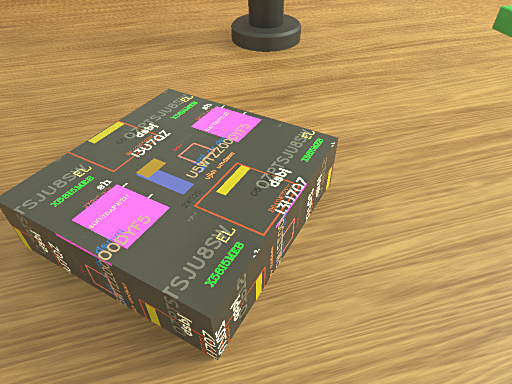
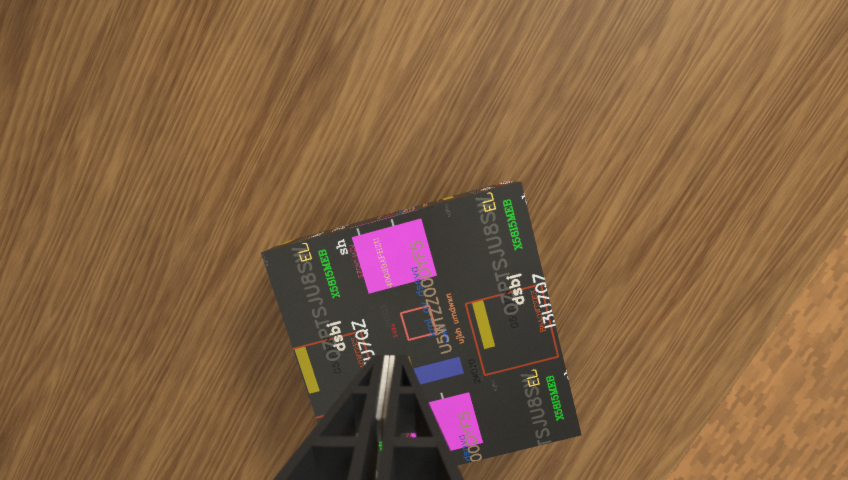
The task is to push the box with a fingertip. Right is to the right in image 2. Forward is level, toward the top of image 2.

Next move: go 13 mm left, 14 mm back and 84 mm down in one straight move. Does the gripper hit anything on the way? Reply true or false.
false
